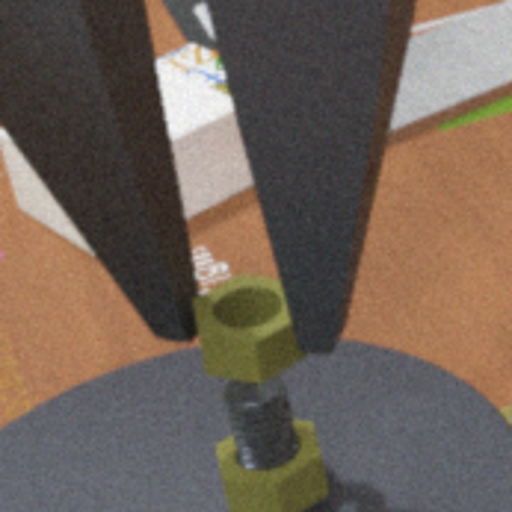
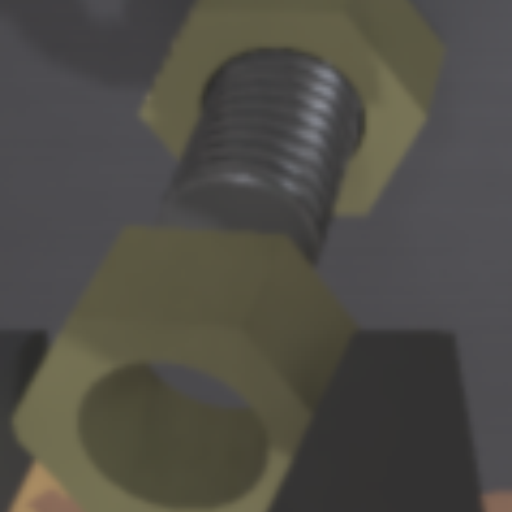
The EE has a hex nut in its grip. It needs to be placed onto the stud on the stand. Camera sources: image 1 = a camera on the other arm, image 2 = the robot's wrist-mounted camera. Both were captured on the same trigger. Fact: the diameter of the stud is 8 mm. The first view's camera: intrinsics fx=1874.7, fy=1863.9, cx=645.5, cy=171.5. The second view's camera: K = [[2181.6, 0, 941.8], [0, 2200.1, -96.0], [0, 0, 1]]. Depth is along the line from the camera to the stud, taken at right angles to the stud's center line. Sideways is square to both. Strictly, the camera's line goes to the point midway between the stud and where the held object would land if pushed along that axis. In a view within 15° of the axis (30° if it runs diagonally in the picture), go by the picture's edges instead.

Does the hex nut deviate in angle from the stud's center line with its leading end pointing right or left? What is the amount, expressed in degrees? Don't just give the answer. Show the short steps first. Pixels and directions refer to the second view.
Leading end at (224, 337)
10 mm back along its center line: (147, 489)
If it were straight, that would be at (168, 494)
The difference has a component of 21.7 px left
At about 24.07 px/mm, that's 21.7 / 24.07 = 0.9 mm
Its rear end leans asin(0.9 / 10) = 5° that way, so its leading end points right
So: Right, 5°
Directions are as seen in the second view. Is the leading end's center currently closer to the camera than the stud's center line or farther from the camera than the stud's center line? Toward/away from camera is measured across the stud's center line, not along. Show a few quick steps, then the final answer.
The second view: leading end at (224, 337), stud at (236, 241)
The first view: leading end at (253, 349), stud at (253, 386)
Let g be the gap along the axis, d the offset away from the second view's camera, and s the offset to the right in the second view
s ≈ 1.0 mm
In the second view it looks 4.3 mm out along the axis: 0.65 g + 0.76 d - 0.01 s = 4.3
In the first view it looks 1.1 mm across the axis (right is positive): 0.79 d - 0.61 s = 1.1
Solving: g = 4.1 mm, d = 2.2 mm
So: Farther
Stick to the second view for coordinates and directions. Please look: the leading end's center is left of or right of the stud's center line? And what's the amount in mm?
Right, 1.0 mm
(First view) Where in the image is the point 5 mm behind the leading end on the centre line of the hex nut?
(249, 318)
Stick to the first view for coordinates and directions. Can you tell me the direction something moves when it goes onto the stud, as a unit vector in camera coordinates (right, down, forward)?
[0.08, 0.85, 0.51]
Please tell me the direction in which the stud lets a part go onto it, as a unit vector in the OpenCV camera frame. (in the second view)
[-0.05, -0.50, 0.87]
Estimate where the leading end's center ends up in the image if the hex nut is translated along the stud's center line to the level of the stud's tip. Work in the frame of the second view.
(244, 280)
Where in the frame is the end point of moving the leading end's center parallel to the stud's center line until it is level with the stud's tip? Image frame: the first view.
(259, 375)
